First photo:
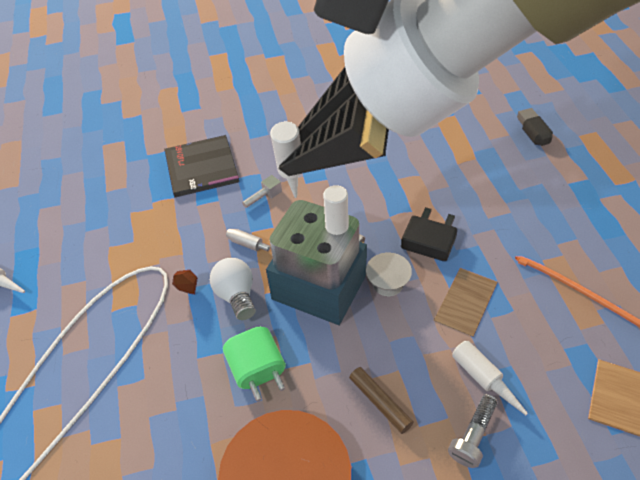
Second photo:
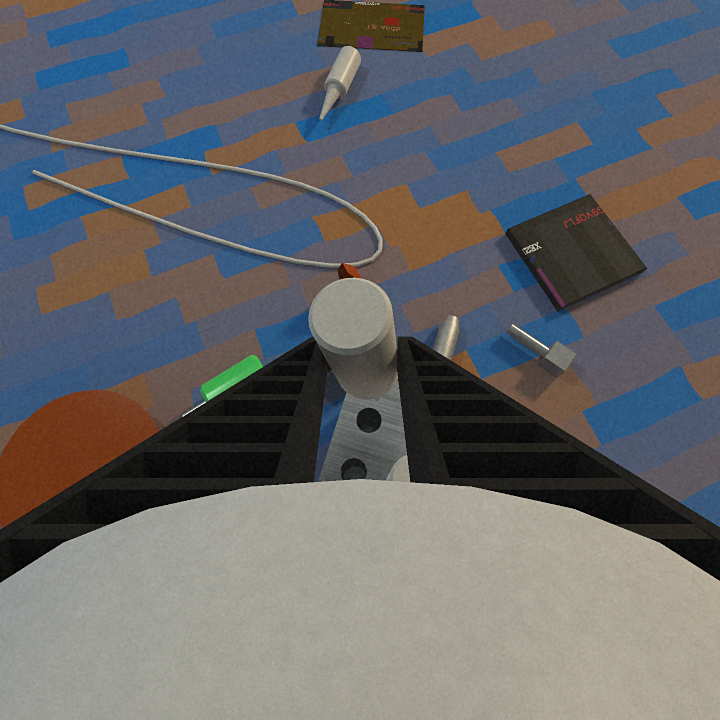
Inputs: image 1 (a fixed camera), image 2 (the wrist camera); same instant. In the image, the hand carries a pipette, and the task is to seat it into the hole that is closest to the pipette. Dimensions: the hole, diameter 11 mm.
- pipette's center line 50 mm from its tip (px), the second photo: (359, 344)
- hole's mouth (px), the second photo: (368, 420)
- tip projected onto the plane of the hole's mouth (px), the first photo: (300, 236)
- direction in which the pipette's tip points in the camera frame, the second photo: [0.11, 0.34, 0.93]
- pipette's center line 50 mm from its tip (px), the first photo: (287, 150)
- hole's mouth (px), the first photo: (297, 238)

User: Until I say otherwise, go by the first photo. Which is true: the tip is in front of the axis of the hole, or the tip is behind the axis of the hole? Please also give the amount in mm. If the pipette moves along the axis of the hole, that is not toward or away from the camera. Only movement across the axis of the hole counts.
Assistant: behind, 2 mm

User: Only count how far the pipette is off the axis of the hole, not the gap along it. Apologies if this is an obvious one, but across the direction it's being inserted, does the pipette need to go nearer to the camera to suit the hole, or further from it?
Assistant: nearer
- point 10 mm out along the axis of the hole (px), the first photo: (296, 230)
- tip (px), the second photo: (376, 397)
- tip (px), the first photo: (295, 196)

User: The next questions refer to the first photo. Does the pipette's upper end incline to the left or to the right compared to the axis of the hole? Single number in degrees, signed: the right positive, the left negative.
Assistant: -2

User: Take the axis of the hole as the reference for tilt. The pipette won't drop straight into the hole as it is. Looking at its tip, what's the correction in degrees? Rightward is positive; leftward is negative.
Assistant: -2°

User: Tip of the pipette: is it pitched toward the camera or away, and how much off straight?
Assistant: Away, 6°
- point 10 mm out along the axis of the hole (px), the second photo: (369, 415)
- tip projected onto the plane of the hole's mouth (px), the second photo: (373, 423)

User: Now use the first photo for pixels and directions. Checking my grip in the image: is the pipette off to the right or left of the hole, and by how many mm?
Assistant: Right, 2 mm

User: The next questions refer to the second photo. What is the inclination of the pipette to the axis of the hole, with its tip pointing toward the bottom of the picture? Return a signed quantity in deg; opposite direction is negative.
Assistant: 0
